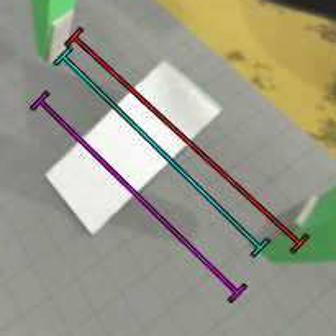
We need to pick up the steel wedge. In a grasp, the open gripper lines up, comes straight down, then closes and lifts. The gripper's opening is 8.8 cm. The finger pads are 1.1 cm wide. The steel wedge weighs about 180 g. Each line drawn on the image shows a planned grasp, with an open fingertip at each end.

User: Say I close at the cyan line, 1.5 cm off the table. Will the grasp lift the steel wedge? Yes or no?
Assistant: Yes
